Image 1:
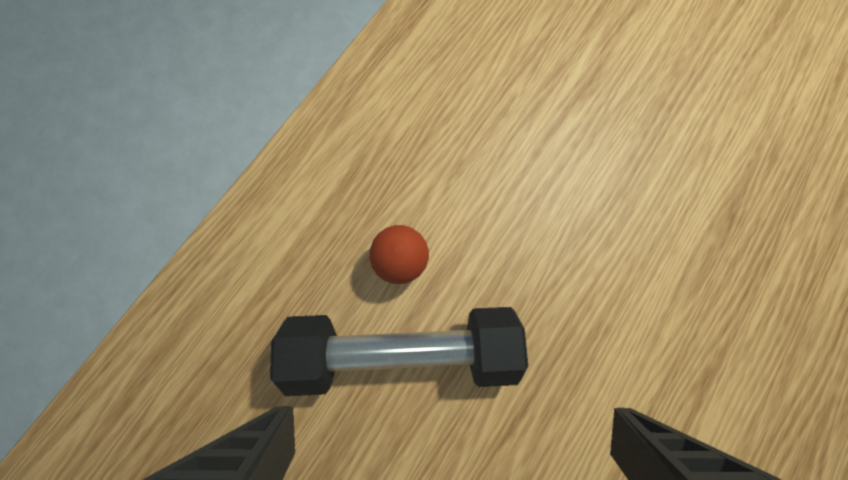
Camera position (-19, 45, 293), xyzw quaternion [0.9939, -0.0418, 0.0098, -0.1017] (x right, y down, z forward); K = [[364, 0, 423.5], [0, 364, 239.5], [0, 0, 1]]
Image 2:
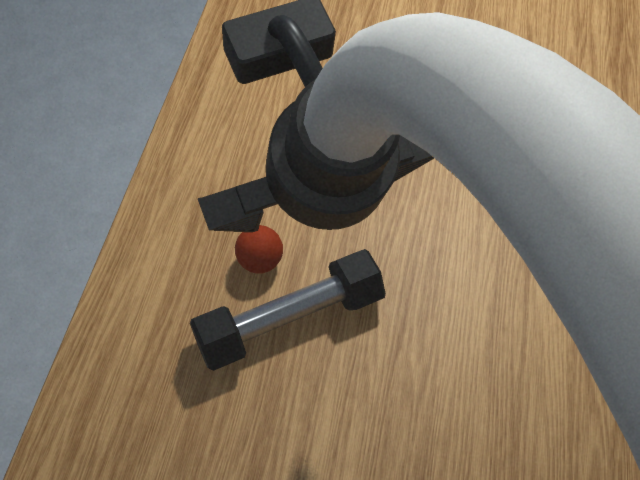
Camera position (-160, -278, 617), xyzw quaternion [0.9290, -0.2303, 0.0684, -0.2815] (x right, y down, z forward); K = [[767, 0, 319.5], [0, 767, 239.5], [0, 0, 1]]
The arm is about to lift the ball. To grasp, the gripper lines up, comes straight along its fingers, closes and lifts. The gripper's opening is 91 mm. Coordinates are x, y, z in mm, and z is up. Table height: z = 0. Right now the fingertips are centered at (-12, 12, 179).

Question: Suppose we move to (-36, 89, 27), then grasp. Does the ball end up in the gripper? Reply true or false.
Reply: true

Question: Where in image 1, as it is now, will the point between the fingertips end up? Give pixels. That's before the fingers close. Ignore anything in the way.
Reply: (392, 256)

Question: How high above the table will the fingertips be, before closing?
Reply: 27 mm
